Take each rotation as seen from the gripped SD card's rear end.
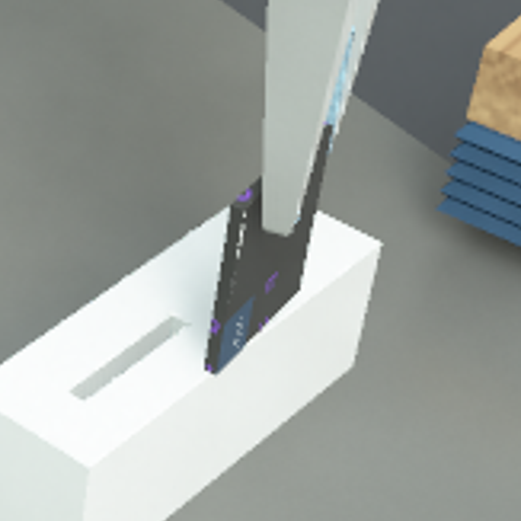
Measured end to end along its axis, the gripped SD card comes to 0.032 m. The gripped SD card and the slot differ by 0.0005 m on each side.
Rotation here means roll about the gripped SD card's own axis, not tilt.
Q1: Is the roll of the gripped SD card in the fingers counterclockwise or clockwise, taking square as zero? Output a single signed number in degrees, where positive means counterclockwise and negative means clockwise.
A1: -15
